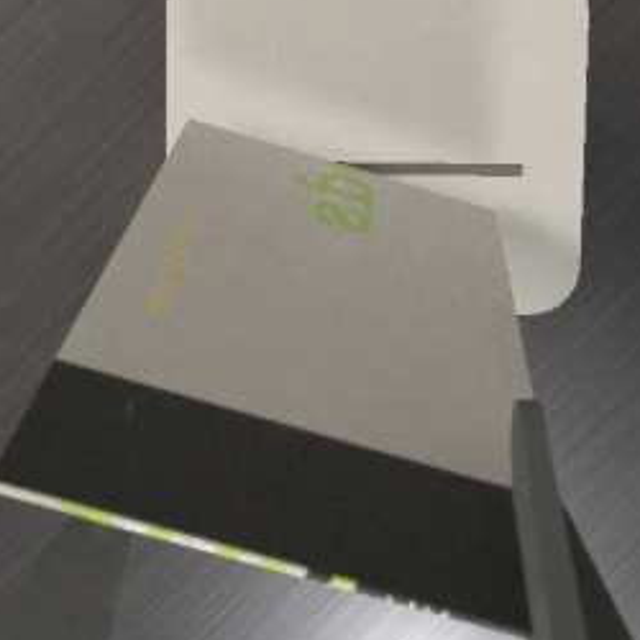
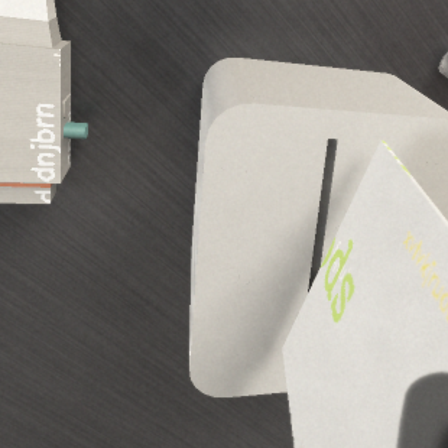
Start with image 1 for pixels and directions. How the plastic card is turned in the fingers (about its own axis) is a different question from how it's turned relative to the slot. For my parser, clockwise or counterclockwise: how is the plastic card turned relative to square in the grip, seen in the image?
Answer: clockwise
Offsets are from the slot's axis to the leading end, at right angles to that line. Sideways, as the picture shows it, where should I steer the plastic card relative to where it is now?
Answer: Further right
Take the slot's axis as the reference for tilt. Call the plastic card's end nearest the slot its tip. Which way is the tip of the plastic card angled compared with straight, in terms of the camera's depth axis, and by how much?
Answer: Toward the camera, 3°
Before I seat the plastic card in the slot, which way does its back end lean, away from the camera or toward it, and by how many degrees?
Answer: Away from the camera, by 3 degrees.
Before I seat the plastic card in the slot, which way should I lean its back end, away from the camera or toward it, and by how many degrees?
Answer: Toward the camera, by 3 degrees.
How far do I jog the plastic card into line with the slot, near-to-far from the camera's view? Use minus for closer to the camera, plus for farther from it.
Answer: +1.5 mm
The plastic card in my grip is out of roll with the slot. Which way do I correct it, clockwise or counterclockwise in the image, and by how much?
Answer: Counterclockwise, by 17°.
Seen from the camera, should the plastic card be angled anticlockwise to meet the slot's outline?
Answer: Yes
